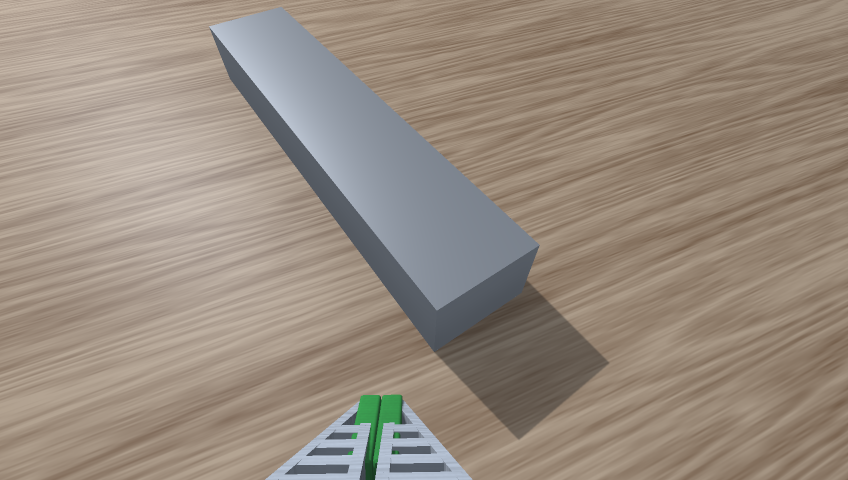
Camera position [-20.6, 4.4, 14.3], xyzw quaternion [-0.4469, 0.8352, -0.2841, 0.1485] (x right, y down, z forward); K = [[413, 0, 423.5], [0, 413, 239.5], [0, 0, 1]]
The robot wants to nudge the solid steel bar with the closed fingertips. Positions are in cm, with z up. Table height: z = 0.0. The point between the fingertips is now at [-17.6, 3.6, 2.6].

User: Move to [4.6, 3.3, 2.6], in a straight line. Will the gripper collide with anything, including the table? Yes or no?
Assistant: No
